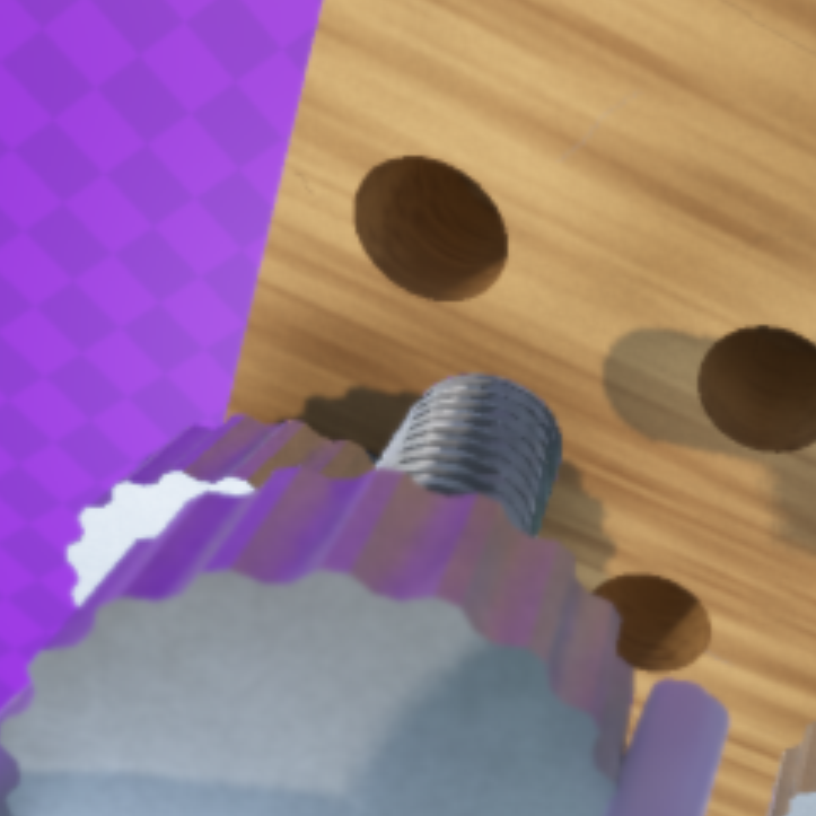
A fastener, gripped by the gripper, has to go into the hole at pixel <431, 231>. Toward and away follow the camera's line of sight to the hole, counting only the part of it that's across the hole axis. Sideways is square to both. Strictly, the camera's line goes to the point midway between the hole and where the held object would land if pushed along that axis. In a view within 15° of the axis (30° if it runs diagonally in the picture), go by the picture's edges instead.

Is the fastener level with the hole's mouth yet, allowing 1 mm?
No
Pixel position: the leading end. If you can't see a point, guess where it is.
[487, 436]
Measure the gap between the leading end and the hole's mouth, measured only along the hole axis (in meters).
0.0189
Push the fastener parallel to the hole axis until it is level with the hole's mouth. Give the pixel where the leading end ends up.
[548, 354]
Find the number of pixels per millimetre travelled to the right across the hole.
9.6
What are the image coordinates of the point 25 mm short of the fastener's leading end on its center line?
[424, 576]
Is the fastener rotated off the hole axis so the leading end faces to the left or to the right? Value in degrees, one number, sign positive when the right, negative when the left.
-6
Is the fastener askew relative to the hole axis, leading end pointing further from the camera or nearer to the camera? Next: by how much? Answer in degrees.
8° further
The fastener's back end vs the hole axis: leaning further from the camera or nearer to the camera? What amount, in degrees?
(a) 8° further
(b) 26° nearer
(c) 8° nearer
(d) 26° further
c
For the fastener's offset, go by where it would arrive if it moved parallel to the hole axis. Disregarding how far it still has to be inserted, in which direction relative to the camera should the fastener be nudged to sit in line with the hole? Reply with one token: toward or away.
toward
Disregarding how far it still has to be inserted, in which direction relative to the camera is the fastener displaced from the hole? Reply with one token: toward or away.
away
